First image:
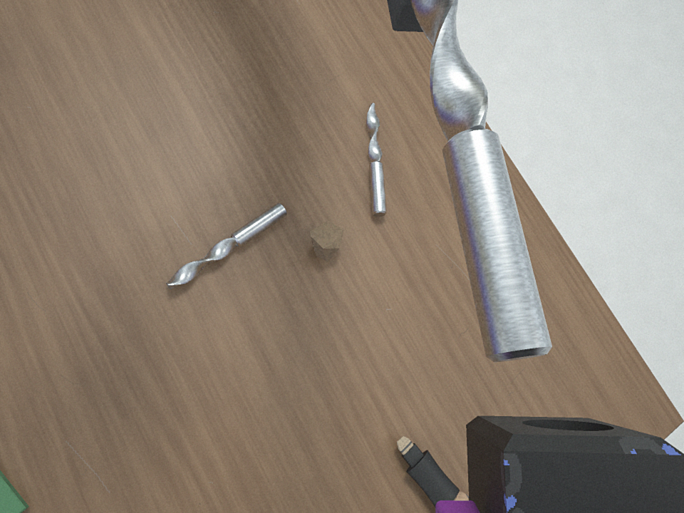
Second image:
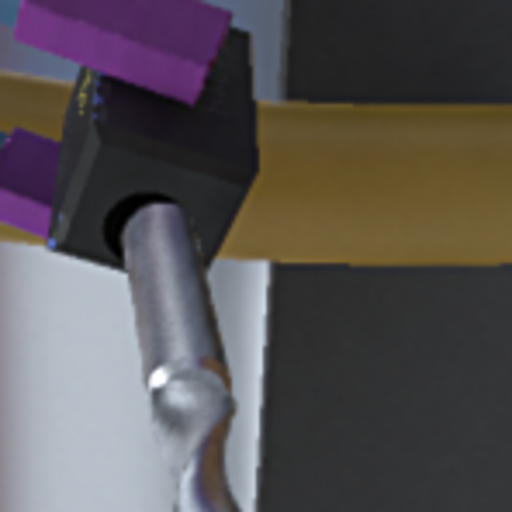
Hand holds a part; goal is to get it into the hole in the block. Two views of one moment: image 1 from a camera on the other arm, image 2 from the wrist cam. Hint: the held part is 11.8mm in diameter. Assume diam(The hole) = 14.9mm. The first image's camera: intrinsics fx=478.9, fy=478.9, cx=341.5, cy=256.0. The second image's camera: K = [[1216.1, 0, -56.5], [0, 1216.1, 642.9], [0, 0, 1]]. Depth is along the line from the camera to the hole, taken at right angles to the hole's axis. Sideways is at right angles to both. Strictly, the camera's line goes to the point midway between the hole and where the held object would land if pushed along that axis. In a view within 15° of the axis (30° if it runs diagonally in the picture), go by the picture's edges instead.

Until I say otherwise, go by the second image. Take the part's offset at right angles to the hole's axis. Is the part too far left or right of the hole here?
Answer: right

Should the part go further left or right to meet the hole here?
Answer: left

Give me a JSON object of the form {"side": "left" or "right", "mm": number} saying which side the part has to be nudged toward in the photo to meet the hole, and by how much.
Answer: {"side": "left", "mm": 2}

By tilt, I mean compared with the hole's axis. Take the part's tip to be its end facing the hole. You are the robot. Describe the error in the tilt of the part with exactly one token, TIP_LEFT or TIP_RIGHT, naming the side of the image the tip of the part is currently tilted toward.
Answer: TIP_LEFT

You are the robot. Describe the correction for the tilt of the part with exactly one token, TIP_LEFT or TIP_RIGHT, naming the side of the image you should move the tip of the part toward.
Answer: TIP_RIGHT

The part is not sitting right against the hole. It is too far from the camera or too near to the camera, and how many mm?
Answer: Too near to the camera, by 7 mm.

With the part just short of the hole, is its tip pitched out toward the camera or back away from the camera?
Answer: Back away from the camera

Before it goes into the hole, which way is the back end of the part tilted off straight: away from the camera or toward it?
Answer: The back end is tilted 7° toward the camera.
